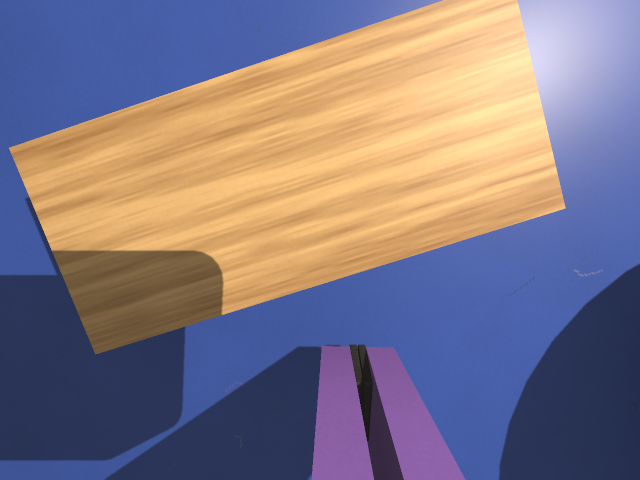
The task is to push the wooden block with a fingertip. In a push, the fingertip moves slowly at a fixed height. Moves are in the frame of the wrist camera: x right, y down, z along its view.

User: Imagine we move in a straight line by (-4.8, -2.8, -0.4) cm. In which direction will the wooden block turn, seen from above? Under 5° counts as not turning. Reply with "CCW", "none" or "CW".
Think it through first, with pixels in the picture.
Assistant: The push goes from (355, 370) to (167, 262).
In the picture, it goes mostly left.
The center of mass is at (294, 180).
The push's line passes below the center of mass.
Pushing left, below the center of mass, turns it clockwise.
Answer: CW
